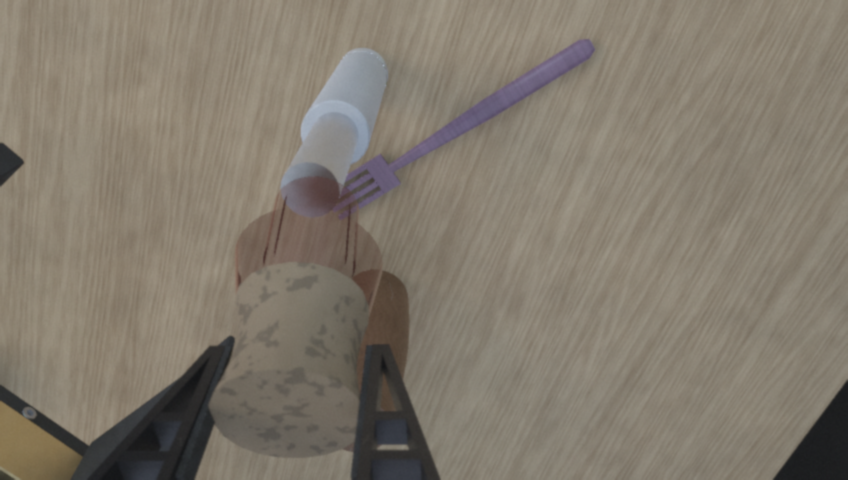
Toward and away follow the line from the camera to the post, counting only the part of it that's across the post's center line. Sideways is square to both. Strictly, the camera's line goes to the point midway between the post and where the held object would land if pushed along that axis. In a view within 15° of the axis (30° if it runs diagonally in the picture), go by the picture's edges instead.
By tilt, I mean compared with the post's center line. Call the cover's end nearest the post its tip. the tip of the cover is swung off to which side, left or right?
left

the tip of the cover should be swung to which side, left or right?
right

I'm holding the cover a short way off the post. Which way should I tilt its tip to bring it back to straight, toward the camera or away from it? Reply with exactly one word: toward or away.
away

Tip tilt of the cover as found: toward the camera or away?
As found, the tip is tilted 14° toward the camera.

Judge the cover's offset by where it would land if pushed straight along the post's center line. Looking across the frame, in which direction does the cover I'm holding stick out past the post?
To the right.

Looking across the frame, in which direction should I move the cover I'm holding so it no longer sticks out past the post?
To the left.

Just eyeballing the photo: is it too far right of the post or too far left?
It's too far right.
